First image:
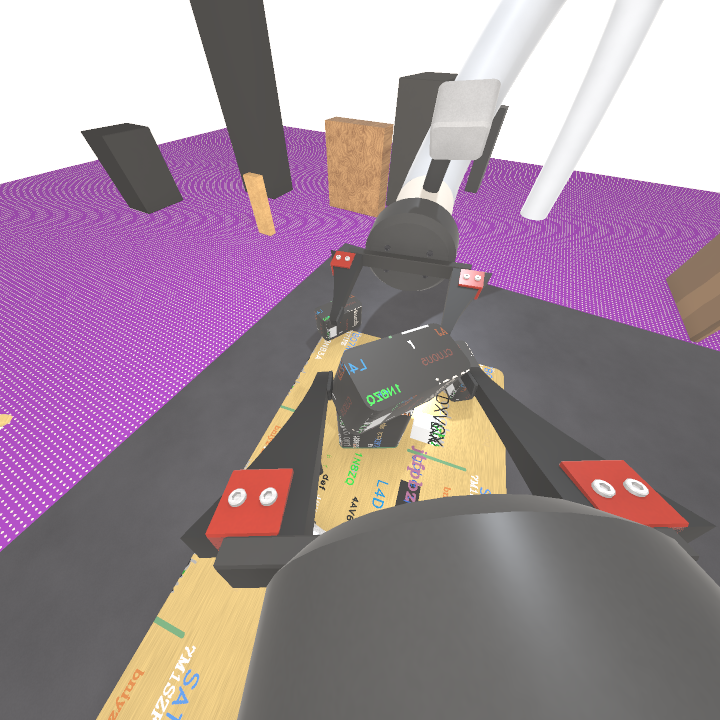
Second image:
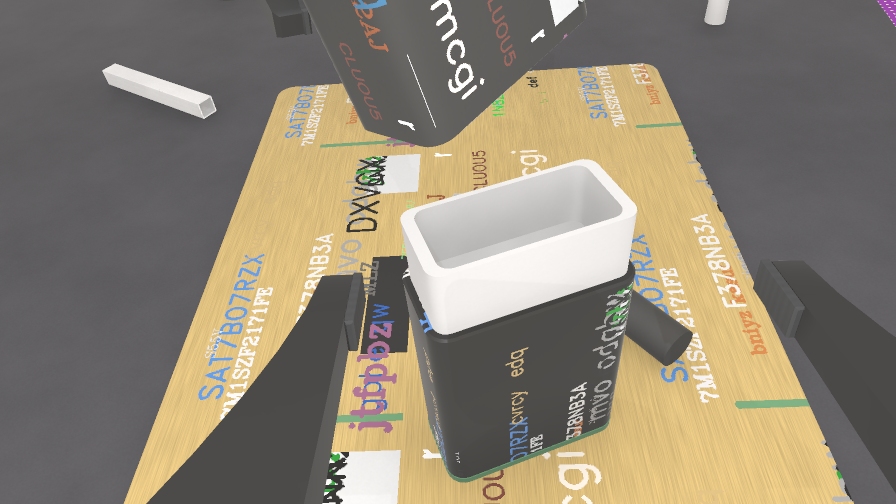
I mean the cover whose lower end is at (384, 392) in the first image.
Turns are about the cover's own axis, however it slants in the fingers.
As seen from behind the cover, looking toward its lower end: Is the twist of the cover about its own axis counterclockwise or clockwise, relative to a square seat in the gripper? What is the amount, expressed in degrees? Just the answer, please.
26° counterclockwise
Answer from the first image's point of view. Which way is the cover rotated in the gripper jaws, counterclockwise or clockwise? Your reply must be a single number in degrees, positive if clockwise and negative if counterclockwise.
-26
